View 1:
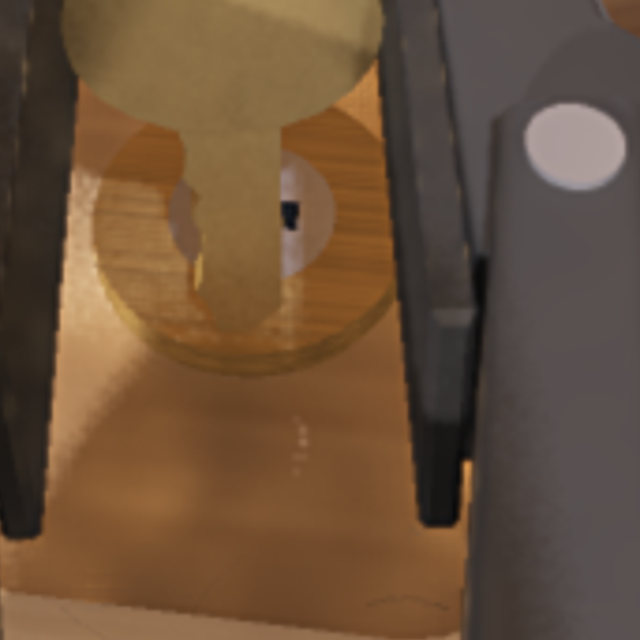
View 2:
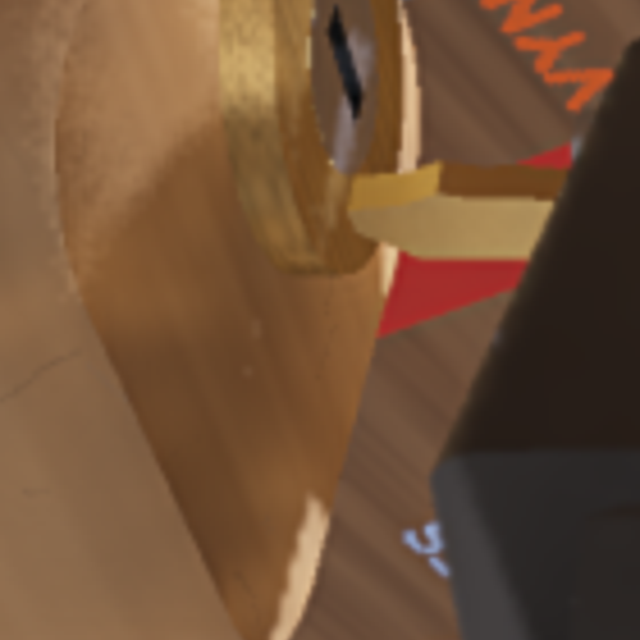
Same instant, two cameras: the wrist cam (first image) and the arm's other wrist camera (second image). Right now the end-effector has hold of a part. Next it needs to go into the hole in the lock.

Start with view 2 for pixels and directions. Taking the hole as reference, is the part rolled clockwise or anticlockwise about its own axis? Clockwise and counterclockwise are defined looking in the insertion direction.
Anticlockwise
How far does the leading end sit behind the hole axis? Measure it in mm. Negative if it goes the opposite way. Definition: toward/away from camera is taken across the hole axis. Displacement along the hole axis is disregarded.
-8.1
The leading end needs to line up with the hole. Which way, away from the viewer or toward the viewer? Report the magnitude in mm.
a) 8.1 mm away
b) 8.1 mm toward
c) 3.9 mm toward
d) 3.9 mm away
a
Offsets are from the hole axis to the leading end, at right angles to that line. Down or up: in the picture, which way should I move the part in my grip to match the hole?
up
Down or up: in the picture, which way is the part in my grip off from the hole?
down
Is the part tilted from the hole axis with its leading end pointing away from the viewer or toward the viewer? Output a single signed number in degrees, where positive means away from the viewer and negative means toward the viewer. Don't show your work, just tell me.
-1
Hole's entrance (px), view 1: (251, 212)
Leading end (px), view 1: (232, 319)
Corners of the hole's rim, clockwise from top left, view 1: (207, 193), (300, 202), (296, 230), (202, 221)
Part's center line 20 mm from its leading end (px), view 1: (226, 140)
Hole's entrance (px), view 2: (345, 64)
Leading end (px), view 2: (355, 204)
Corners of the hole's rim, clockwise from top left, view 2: (335, 1), (363, 95), (354, 125), (325, 31)
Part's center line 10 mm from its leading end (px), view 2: (537, 203)
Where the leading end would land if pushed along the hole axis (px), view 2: (303, 205)
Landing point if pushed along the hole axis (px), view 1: (234, 341)
